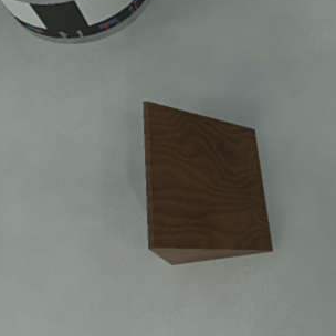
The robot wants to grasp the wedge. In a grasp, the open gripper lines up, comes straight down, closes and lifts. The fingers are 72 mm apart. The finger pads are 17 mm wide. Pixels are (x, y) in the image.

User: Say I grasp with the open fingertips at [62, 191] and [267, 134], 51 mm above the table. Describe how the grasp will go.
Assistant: The fingers miss it, and close on air.
